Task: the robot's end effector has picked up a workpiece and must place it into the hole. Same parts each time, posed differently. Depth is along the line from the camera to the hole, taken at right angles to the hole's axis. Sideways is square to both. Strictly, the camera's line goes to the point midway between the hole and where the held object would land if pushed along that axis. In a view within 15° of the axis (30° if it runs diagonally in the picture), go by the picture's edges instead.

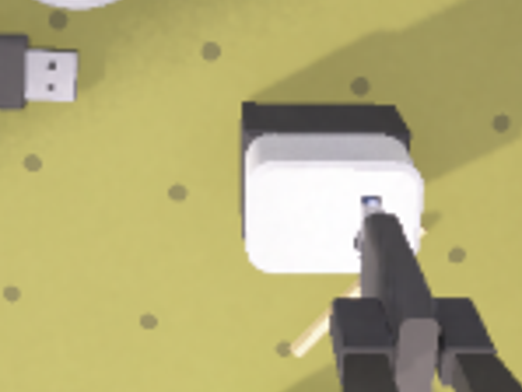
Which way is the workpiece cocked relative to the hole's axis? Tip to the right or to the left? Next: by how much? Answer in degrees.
0 deg

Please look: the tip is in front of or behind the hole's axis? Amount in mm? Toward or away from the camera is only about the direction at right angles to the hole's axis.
0 mm

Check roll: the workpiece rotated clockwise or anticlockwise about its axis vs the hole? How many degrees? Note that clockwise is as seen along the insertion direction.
0 deg

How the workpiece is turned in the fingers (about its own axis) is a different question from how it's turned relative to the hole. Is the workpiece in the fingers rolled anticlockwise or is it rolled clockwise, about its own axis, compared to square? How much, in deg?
0 deg

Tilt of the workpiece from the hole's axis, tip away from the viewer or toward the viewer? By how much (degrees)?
0 deg

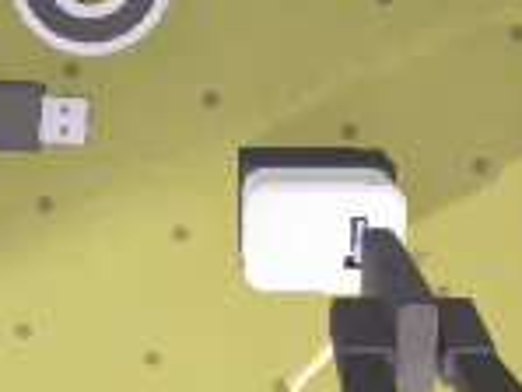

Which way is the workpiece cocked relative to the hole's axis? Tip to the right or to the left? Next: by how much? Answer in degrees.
0 deg

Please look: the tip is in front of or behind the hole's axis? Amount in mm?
In front, 3 mm

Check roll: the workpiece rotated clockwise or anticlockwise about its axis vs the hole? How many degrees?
Anticlockwise, 2 deg

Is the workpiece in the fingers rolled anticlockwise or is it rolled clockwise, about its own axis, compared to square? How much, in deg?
Anticlockwise, 2 deg

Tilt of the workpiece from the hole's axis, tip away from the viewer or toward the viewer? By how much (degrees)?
0 deg

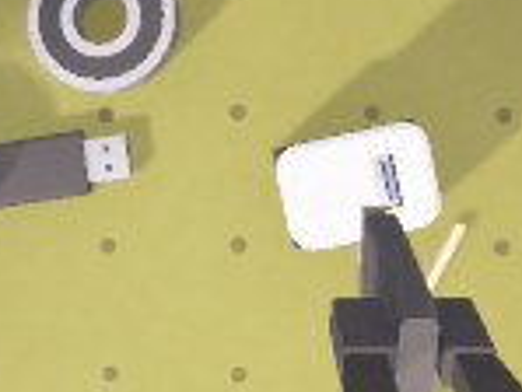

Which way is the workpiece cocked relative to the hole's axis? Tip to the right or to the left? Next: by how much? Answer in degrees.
Left, 4 deg

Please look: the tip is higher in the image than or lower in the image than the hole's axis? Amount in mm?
Lower, 9 mm

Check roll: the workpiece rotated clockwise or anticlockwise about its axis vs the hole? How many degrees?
Clockwise, 14 deg

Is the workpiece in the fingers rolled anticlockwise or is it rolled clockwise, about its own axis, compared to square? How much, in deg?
0 deg

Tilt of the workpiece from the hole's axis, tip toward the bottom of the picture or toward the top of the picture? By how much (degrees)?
Up, 18 deg

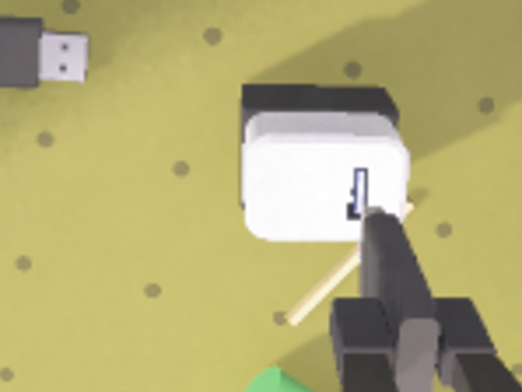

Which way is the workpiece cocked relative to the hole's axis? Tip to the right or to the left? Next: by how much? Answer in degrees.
0 deg

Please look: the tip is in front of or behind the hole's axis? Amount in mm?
0 mm

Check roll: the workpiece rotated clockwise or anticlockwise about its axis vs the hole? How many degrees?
0 deg

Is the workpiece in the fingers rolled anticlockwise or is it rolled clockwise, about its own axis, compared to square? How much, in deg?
0 deg

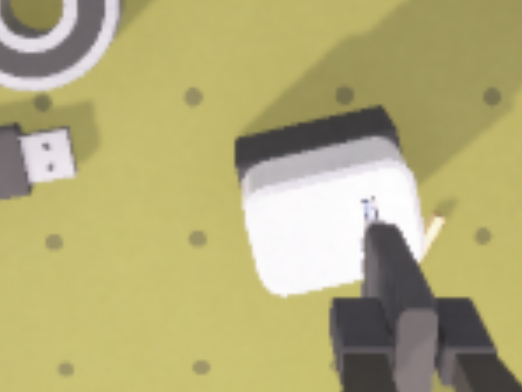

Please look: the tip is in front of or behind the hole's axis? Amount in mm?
Behind, 2 mm

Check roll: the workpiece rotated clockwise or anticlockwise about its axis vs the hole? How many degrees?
Clockwise, 14 deg

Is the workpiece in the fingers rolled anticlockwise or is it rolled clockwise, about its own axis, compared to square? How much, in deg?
0 deg

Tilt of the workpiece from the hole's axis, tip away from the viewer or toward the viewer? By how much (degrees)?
Away, 2 deg

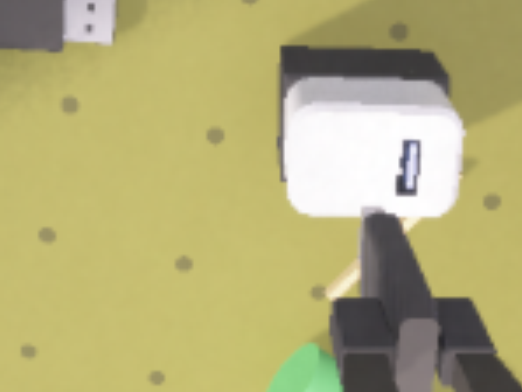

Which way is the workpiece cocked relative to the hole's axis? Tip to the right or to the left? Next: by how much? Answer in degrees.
Left, 2 deg

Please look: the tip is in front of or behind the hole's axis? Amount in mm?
Behind, 7 mm

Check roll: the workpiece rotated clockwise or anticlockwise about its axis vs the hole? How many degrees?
0 deg

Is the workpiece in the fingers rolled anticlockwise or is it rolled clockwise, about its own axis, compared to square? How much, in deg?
0 deg

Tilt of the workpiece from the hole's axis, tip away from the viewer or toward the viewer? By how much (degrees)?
Away, 2 deg

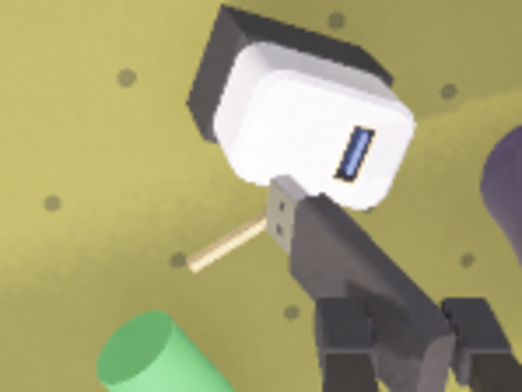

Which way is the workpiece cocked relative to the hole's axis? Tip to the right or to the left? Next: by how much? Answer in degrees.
Left, 15 deg

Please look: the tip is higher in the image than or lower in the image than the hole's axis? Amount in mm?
Lower, 3 mm

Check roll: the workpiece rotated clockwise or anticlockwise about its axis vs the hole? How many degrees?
Anticlockwise, 19 deg

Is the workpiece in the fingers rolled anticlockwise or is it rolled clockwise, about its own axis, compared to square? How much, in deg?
Clockwise, 3 deg

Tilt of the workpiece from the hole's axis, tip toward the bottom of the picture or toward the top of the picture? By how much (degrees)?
Up, 8 deg

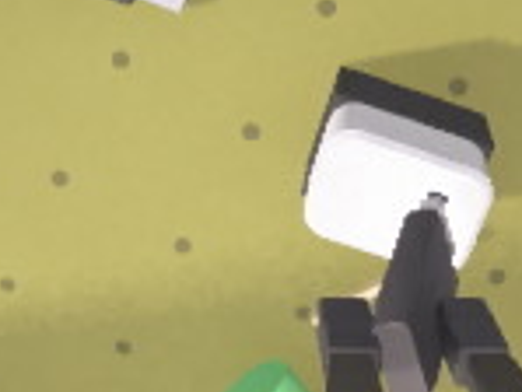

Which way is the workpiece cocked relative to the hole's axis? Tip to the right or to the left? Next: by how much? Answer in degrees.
Right, 9 deg

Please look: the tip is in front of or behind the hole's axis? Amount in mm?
In front, 1 mm

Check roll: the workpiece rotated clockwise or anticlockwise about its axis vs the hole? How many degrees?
Anticlockwise, 36 deg

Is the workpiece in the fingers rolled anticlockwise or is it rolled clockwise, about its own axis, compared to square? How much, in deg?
Anticlockwise, 21 deg

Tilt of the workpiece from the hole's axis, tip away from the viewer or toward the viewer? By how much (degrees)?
0 deg
